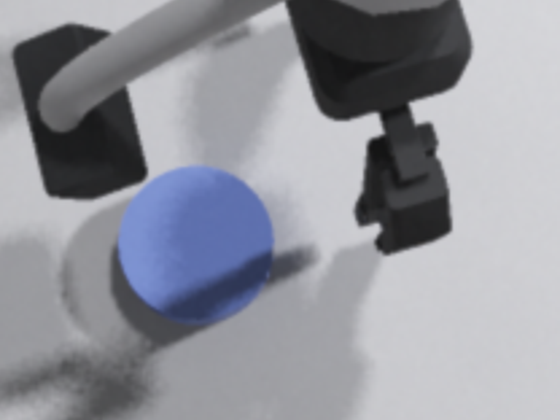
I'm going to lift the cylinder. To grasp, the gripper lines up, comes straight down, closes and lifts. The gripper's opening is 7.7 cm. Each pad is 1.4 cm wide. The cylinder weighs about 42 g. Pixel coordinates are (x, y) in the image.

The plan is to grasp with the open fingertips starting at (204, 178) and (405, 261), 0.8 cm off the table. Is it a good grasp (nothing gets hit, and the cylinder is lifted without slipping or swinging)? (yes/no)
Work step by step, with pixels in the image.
Way in: a finger hits the cylinder at (178, 187).
Answer: no
